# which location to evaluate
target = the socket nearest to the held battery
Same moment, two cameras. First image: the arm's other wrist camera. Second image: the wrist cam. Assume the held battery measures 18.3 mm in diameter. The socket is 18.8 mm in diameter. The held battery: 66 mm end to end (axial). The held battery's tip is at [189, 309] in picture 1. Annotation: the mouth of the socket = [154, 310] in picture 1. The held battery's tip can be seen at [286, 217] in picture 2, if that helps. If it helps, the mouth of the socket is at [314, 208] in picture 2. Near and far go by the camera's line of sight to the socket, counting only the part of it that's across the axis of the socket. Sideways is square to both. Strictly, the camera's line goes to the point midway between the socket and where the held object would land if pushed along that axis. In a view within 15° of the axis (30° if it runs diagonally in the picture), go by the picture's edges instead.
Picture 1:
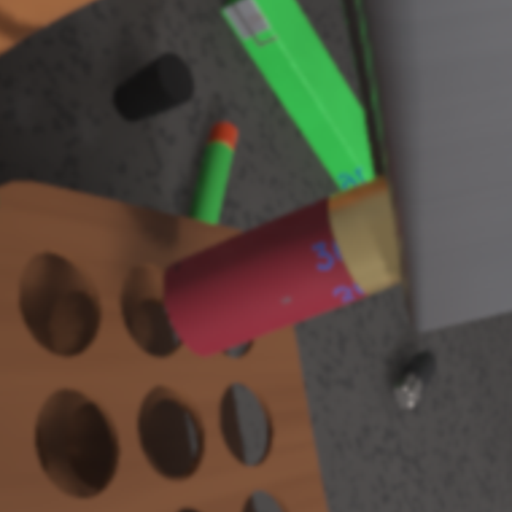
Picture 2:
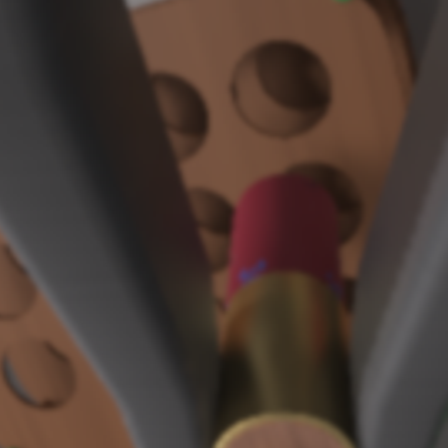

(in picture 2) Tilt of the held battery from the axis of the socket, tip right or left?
Left
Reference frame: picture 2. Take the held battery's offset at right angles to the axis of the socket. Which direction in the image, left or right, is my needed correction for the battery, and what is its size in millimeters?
Right, 4 mm
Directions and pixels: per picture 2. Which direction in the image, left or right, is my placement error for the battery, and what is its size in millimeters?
Left, 4 mm
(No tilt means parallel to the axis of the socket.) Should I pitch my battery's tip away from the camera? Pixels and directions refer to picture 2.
Yes.
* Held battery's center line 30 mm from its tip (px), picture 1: [335, 250]
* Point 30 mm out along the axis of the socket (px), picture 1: [276, 271]
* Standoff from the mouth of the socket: 11 mm
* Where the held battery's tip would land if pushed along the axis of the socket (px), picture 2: [297, 197]
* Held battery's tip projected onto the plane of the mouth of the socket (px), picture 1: [146, 323]
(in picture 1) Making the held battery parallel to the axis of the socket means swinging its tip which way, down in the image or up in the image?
Up
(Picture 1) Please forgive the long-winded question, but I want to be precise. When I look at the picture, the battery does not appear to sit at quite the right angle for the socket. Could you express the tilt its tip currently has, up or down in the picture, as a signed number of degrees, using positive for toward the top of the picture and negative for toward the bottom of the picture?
-5°
